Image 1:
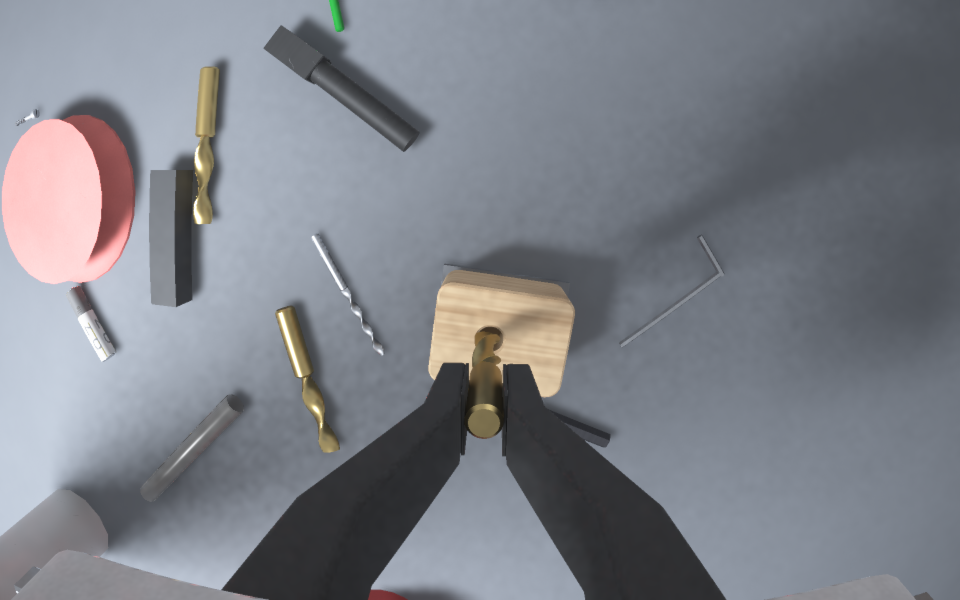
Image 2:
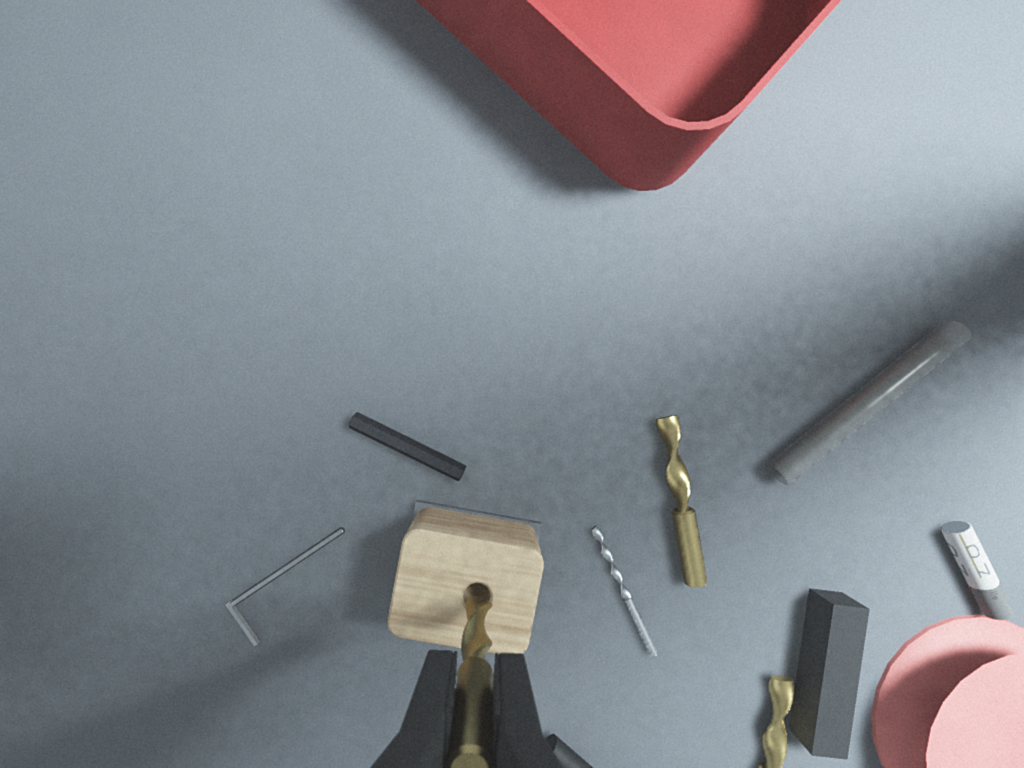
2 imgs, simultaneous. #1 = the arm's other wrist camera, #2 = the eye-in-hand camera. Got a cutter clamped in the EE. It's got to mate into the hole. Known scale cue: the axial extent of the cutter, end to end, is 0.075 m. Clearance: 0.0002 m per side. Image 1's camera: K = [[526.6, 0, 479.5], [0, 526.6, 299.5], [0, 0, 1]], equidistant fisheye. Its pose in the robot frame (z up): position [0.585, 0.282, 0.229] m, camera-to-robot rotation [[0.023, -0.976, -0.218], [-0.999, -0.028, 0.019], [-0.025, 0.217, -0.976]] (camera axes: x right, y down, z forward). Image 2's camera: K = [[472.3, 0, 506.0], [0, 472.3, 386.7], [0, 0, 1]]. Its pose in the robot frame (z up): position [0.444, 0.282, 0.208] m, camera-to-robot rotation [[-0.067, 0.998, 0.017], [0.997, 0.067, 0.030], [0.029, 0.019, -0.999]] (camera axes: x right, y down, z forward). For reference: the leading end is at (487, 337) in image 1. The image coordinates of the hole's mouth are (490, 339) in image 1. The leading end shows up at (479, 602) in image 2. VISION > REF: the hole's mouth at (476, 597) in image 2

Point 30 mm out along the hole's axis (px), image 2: (473, 642)
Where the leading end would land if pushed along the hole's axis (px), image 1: (487, 336)
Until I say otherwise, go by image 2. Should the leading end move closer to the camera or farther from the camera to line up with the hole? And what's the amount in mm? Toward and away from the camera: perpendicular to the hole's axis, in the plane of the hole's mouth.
Closer, 1.3 mm
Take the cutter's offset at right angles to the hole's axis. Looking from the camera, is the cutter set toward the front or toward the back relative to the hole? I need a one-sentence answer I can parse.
It is set toward the back.
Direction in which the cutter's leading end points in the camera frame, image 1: [0.02, -0.22, 0.98]
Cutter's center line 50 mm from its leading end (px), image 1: (485, 386)
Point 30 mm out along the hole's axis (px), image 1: (489, 366)
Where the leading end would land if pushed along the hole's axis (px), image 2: (479, 601)
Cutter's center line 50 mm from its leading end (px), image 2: (474, 693)
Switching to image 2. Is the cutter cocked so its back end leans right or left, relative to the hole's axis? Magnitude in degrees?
0 degrees
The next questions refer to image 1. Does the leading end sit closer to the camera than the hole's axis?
Yes
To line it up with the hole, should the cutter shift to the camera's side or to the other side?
the other side
